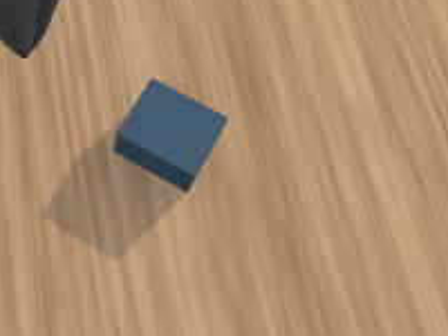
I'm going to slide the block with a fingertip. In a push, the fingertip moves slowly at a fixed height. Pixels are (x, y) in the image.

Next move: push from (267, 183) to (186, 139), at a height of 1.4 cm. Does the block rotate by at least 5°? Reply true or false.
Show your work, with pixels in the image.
In the image, it goes mostly left.
The center of mass is at (169, 135). Projected to the push's height, it's at (171, 130).
The push's line passes through the center of mass.
Pushing left, through the center of mass, slides it with almost no turn.
Answer: false
